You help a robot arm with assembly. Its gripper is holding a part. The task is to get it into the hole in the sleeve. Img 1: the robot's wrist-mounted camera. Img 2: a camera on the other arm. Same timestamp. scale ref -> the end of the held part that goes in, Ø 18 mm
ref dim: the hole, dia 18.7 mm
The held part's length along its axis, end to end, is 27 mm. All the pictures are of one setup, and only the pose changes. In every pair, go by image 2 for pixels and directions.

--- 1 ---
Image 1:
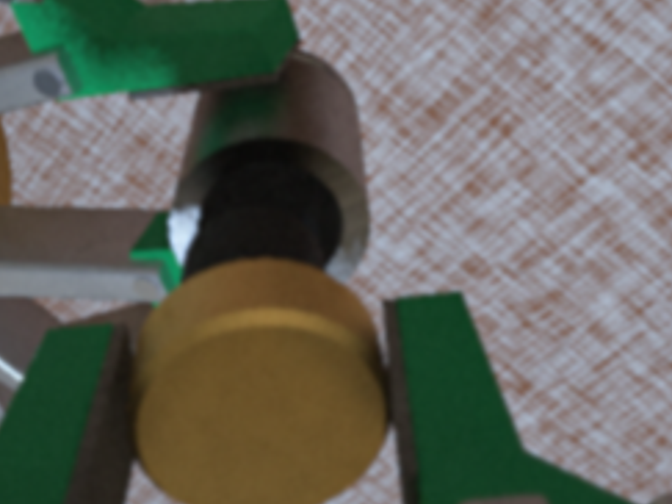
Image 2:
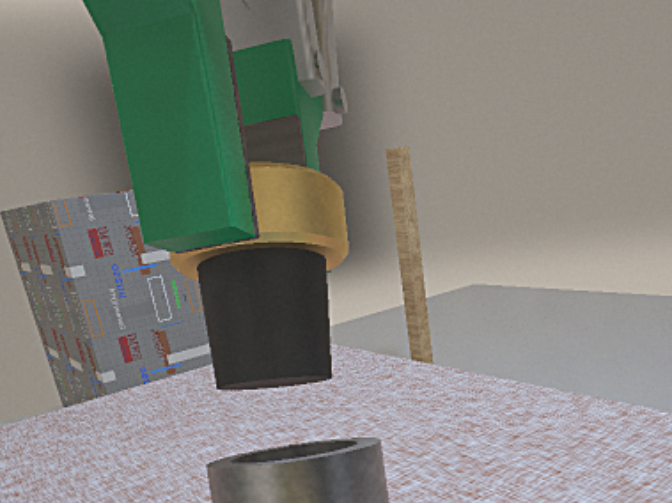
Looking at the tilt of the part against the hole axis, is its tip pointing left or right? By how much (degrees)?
2° left
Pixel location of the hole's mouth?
x=294, y=451

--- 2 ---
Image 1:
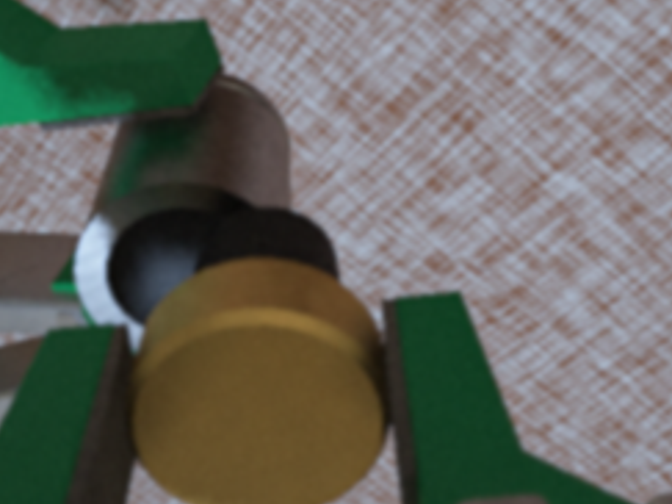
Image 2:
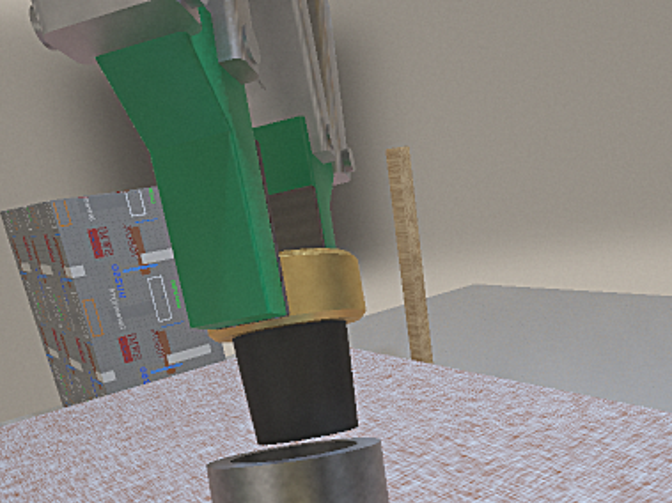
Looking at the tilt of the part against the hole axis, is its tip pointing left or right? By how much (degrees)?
2° right
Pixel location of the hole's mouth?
x=294, y=451

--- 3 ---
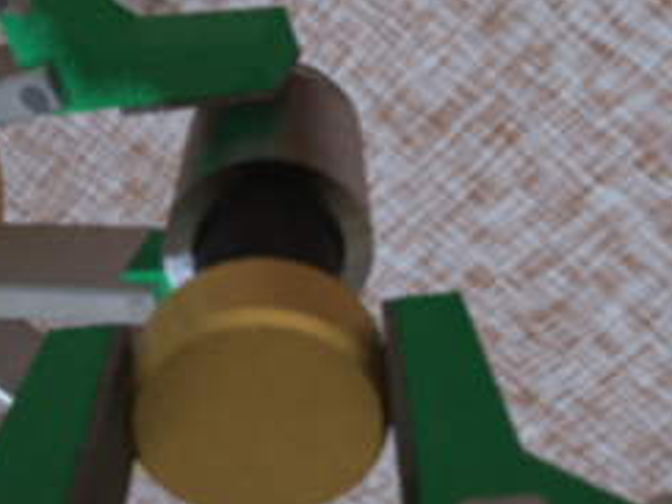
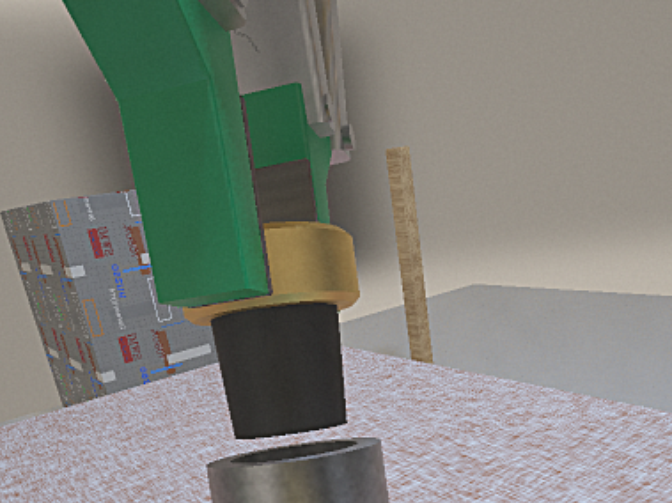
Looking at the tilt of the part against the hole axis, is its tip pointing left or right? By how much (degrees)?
0°
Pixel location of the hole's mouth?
x=294, y=451
